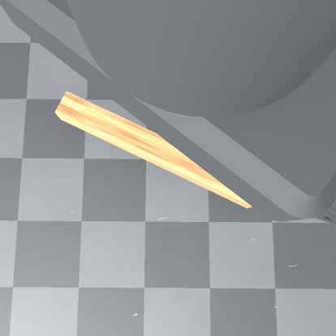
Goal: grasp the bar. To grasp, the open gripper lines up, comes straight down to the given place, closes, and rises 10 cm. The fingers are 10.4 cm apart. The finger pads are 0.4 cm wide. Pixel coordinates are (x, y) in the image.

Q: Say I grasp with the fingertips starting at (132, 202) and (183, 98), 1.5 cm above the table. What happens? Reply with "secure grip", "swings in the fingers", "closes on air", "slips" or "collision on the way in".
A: secure grip
